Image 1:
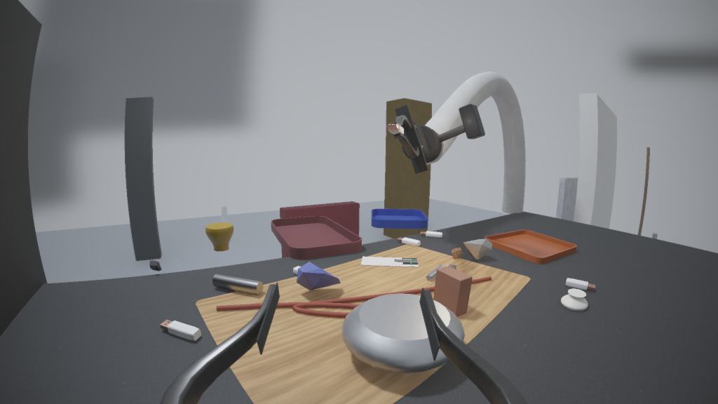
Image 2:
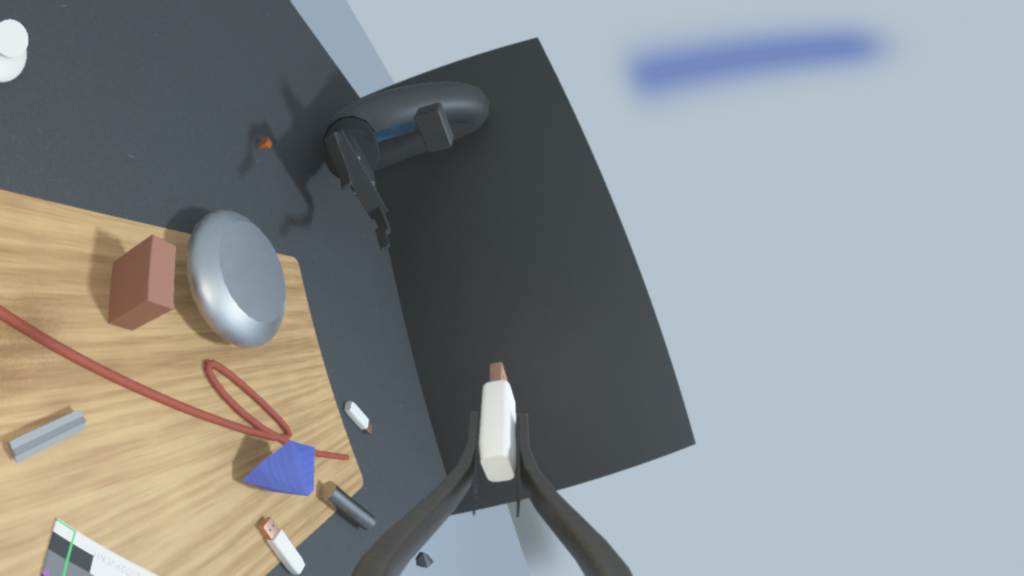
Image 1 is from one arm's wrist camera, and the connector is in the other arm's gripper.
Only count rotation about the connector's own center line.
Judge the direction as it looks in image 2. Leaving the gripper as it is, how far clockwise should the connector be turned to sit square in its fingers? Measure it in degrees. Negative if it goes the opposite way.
+15.1
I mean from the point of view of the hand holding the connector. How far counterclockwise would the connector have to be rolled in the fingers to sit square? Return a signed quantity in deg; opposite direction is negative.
-15.1
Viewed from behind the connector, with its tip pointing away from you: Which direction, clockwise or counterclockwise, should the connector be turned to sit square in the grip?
clockwise
